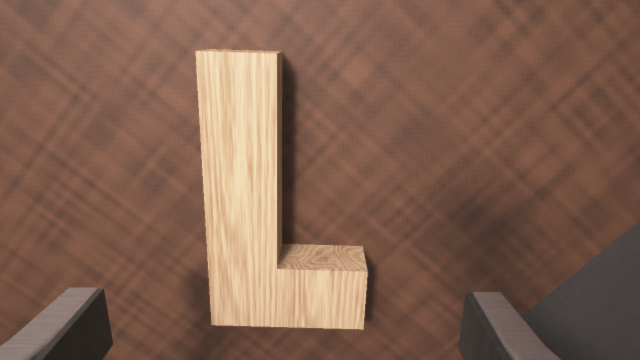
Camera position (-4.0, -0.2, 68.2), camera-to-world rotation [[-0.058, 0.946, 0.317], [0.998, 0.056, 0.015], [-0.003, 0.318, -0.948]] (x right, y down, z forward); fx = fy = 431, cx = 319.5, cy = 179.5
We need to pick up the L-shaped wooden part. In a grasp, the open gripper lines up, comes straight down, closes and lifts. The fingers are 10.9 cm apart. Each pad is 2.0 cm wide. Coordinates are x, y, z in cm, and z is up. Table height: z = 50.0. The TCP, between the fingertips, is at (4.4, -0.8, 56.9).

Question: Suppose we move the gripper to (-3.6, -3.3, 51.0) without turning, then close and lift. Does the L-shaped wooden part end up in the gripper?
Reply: Yes.
